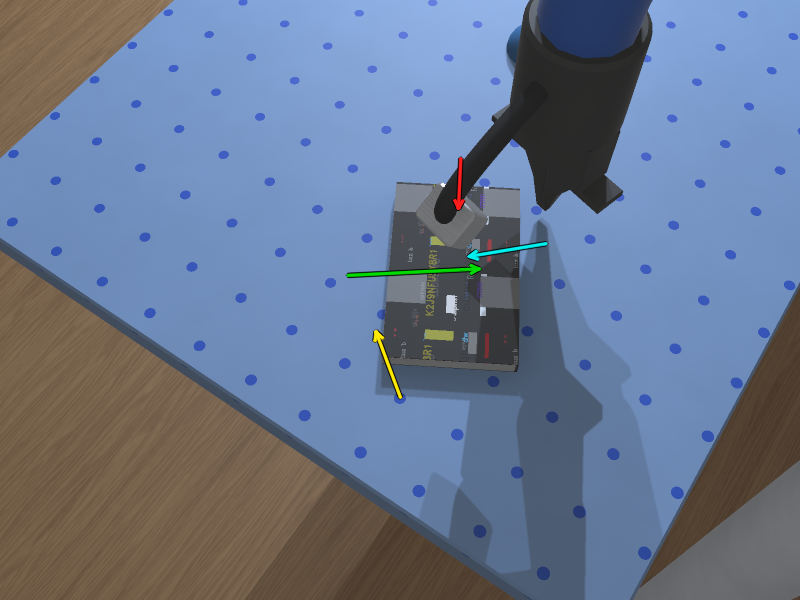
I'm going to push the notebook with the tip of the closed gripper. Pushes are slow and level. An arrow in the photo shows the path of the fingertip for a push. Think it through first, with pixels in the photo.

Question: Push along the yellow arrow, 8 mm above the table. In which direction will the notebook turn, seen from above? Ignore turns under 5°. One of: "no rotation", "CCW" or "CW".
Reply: Center of mass: (453, 272)
Path: (400, 397) to (376, 331)
Looking along the push, its line passes 68 mm left of the center of mass.
Pushing on the left turns it clockwise.
Answer: CW
